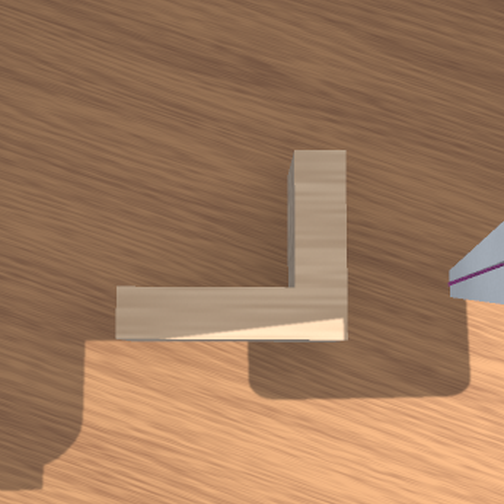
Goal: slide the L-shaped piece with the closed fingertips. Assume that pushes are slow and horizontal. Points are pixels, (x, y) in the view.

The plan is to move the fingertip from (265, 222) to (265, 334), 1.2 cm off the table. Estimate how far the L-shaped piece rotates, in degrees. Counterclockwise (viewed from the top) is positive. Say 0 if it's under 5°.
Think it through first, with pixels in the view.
In the view, it goes mostly down.
The center of mass is at (264, 282).
The push's line passes through the center of mass.
Pushing down, through the center of mass, slides it with almost no turn.
Answer: 0
